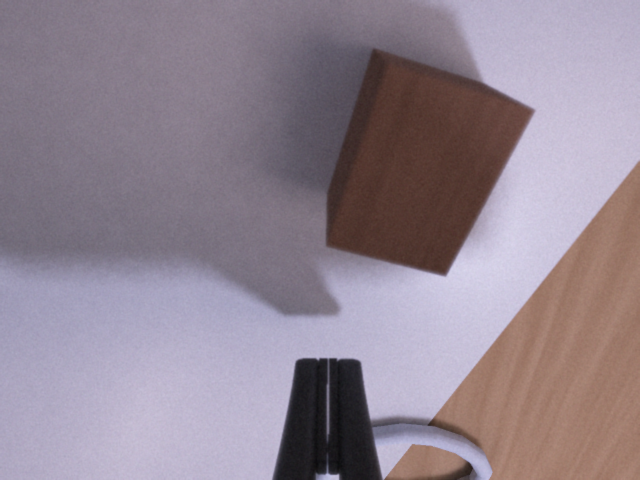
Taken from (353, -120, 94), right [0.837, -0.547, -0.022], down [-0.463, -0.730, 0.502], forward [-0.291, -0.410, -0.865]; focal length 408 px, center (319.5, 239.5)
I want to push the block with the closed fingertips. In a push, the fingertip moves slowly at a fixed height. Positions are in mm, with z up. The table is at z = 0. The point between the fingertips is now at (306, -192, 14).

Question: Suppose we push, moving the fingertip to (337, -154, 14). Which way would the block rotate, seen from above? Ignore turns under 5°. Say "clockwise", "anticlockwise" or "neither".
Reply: clockwise

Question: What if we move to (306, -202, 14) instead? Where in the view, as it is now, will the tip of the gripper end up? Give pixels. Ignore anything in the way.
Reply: (348, 385)
